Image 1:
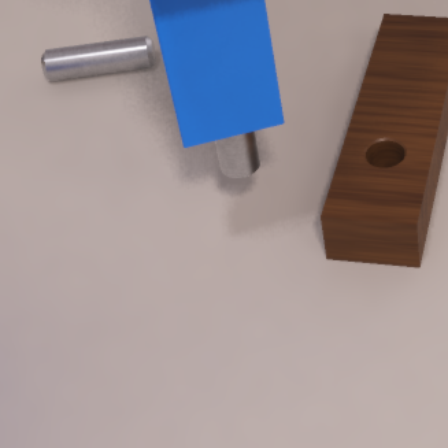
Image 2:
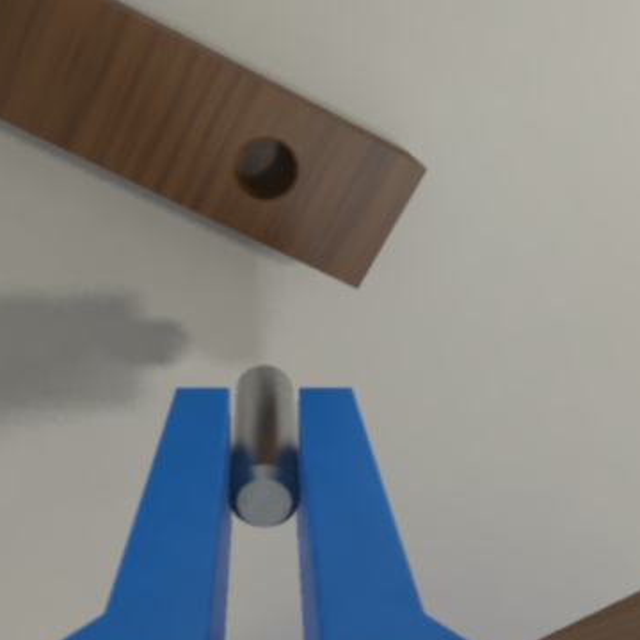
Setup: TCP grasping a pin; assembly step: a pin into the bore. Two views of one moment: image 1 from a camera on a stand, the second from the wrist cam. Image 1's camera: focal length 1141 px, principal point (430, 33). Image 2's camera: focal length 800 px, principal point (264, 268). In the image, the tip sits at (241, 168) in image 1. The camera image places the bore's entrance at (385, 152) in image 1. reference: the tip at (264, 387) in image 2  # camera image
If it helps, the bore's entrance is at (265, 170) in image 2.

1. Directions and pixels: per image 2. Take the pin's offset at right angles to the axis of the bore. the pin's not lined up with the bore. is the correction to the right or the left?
to the right
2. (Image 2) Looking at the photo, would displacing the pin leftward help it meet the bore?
No
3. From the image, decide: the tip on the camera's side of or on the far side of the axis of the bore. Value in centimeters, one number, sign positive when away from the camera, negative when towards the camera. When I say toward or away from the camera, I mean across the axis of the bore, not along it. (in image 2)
+3.56
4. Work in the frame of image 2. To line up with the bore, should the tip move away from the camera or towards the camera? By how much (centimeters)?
towards, 3.56 cm
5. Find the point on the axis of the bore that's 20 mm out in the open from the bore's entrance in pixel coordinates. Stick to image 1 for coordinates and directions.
(379, 92)
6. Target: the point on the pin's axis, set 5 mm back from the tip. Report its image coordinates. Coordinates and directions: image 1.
(238, 153)
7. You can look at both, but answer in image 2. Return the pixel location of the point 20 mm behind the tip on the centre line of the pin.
(264, 452)
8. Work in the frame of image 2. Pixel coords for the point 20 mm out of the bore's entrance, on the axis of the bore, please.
(272, 201)
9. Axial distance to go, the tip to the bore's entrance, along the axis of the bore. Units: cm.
0.63 cm
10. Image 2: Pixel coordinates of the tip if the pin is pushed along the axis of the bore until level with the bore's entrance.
(262, 371)
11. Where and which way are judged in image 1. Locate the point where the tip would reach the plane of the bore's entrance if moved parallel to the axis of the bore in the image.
(245, 187)
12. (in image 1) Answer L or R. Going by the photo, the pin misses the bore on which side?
L
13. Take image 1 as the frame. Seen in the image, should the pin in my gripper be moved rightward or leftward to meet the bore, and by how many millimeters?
Rightward, 35.7 mm
